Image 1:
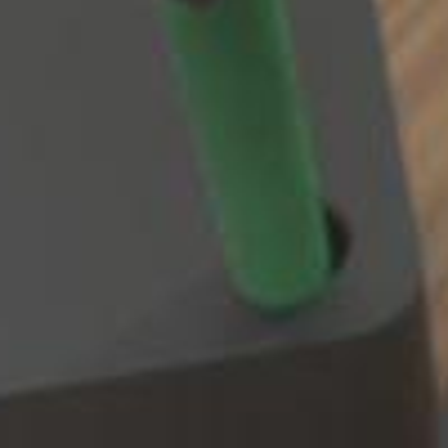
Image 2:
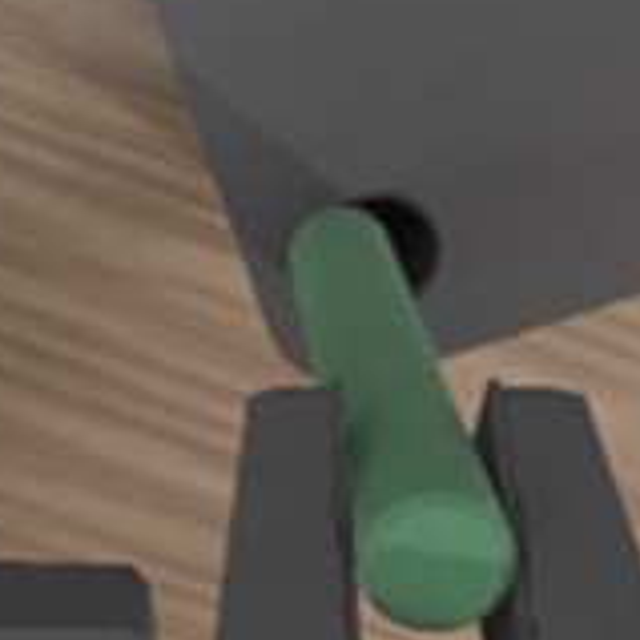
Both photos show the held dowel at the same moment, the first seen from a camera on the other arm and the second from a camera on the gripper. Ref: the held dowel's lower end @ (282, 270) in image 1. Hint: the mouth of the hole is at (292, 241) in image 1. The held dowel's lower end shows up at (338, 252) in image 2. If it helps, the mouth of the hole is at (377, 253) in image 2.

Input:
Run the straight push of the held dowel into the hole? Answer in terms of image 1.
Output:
Not yet. Move the held dowel 1.6 mm right and 3.2 mm to the far side. Then guide it straight in.
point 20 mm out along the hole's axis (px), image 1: (259, 100)
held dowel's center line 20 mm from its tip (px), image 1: (250, 128)
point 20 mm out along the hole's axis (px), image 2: (403, 323)
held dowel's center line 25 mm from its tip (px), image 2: (368, 346)
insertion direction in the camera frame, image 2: [0.01, -0.33, 0.95]
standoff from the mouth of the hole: 0.2 mm
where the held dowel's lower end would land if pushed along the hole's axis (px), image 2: (338, 252)
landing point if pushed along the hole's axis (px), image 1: (282, 271)

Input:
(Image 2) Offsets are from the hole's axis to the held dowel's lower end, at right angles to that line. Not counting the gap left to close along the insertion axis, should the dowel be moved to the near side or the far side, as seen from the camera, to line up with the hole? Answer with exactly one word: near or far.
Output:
far

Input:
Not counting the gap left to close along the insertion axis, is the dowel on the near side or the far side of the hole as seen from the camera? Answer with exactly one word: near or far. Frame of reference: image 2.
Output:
near

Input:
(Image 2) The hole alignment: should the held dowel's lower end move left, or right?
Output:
right

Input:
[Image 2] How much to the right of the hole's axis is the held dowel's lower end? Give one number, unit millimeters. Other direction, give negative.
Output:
-3.3
